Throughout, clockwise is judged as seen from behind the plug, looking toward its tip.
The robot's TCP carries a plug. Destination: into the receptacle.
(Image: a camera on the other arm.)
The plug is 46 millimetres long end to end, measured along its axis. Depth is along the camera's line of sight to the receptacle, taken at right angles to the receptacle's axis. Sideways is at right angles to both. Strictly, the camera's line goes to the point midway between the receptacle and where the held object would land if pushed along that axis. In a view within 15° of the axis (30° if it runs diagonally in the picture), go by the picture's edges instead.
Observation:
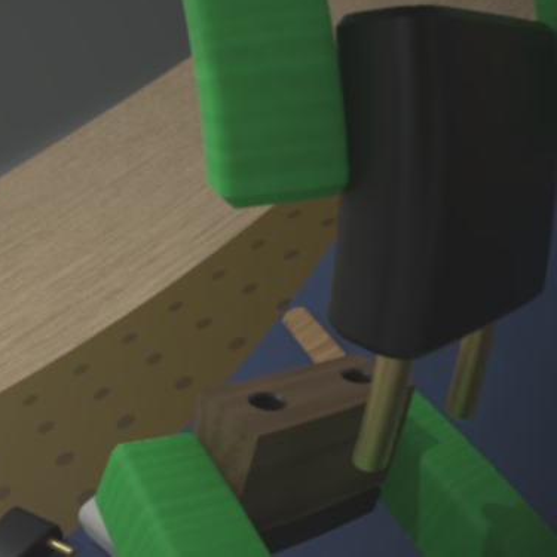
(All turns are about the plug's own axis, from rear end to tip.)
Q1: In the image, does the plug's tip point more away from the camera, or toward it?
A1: away

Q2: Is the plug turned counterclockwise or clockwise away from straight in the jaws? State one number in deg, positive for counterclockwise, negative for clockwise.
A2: 27

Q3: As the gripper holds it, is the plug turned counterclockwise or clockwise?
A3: counterclockwise
